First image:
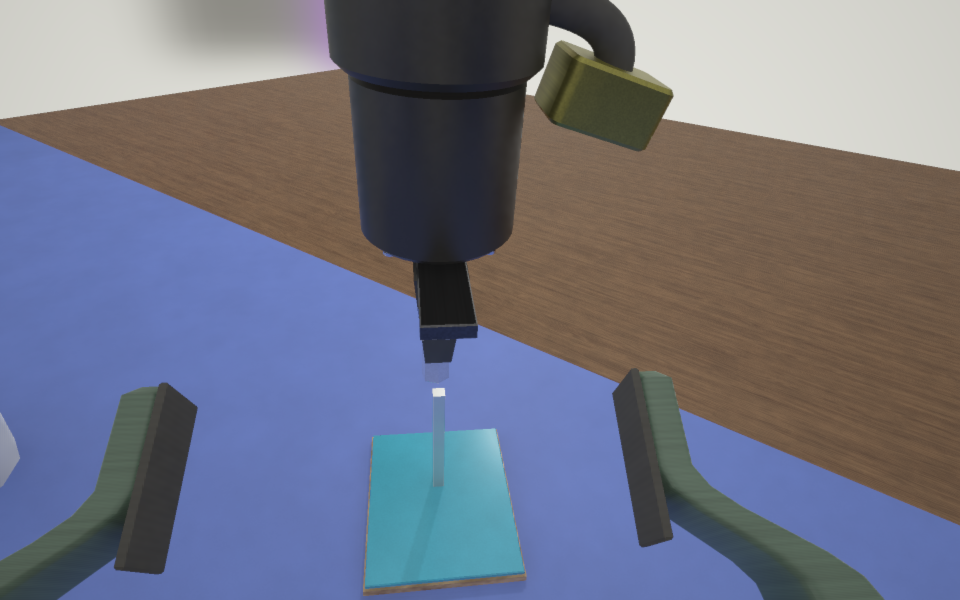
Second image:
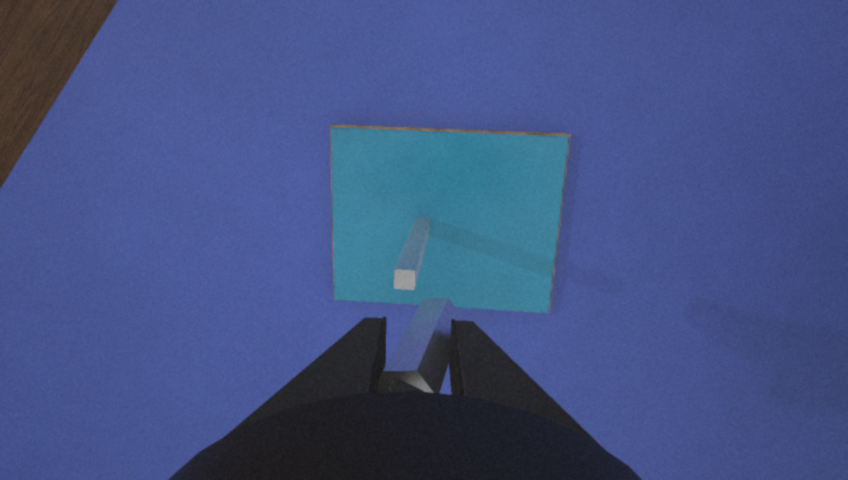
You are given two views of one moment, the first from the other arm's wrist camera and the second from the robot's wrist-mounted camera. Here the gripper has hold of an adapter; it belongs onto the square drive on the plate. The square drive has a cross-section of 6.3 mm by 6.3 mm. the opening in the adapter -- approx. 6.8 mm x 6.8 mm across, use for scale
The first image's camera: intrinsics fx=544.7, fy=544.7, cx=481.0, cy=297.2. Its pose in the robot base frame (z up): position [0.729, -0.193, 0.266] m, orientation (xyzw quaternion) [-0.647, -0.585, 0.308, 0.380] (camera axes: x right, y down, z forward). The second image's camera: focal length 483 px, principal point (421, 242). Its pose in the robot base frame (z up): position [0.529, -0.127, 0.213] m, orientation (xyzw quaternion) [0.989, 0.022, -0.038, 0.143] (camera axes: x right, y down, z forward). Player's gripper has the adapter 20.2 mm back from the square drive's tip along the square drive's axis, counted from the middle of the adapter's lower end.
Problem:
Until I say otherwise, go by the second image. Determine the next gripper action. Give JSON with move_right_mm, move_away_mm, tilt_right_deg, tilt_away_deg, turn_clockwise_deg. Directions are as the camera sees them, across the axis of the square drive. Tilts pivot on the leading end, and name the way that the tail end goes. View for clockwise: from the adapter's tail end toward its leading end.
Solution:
{"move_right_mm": -11.7, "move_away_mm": -0.5, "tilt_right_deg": 8, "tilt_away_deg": -1, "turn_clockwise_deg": -20}
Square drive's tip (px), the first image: (438, 392)
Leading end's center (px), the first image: (435, 376)
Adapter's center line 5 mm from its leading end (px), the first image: (435, 367)
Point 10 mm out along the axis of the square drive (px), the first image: (438, 377)
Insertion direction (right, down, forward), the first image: [-0.05, 0.85, 0.52]
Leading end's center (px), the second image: (438, 318)
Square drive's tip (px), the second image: (404, 279)
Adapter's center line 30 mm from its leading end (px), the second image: (412, 378)
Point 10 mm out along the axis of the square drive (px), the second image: (400, 292)
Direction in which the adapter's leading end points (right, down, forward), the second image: [0.21, -0.27, 0.94]
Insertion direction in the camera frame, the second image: [0.08, -0.28, 0.96]
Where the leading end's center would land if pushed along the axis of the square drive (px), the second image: (441, 289)
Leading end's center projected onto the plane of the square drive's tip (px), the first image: (435, 407)
